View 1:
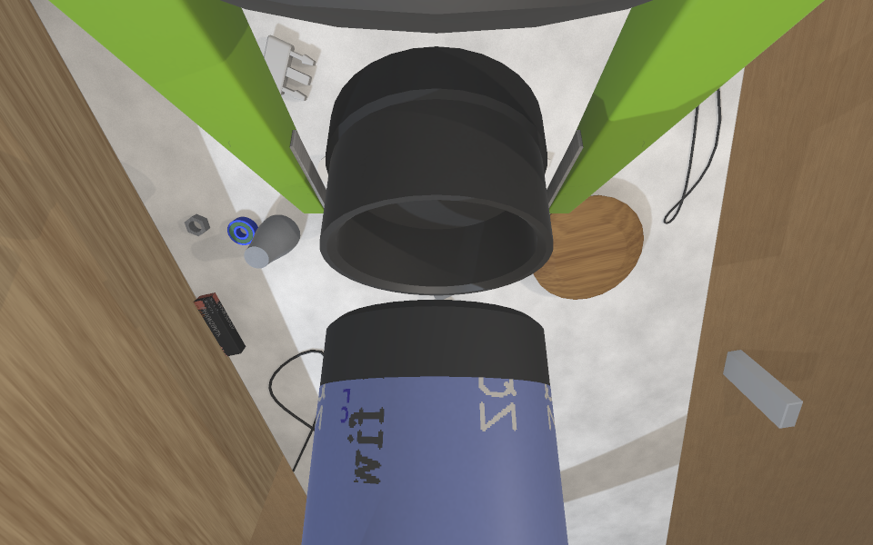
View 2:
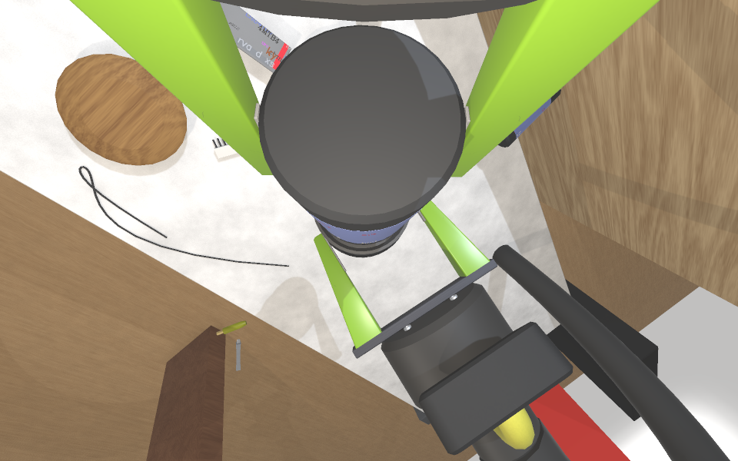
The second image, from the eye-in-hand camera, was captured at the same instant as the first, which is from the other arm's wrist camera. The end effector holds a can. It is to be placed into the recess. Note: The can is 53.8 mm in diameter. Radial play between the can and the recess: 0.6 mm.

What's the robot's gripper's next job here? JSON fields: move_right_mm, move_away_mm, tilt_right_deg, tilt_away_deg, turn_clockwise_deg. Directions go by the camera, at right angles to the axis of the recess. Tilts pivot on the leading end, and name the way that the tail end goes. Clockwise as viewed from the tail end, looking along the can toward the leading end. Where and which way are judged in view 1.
{"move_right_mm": 0.3, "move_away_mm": -0.1, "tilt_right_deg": 0, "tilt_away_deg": 0, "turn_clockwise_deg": 0}
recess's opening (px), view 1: (436, 259)
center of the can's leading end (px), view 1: (435, 329)
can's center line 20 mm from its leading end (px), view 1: (435, 412)
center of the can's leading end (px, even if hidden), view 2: (362, 197)
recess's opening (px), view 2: (362, 204)
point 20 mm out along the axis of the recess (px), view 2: (362, 198)
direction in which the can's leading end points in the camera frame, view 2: [-0.02, 0.10, 0.99]
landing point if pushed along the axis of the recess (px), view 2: (362, 204)
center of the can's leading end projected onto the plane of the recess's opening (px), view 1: (435, 259)
